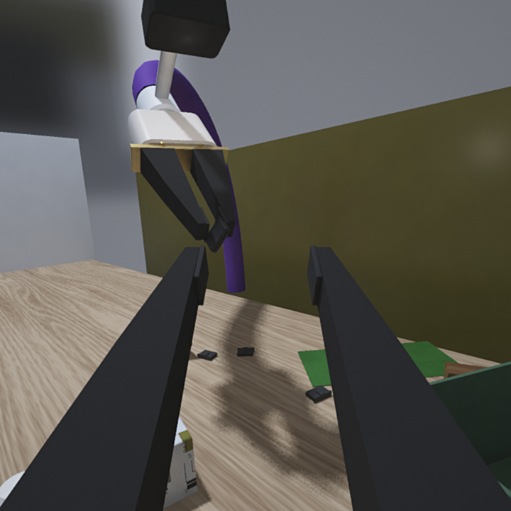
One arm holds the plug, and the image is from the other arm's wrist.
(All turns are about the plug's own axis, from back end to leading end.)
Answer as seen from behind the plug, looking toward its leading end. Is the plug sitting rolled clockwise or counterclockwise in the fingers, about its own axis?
Counterclockwise
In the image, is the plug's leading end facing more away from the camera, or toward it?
Toward
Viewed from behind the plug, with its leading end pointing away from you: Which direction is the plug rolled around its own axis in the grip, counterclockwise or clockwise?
Counterclockwise
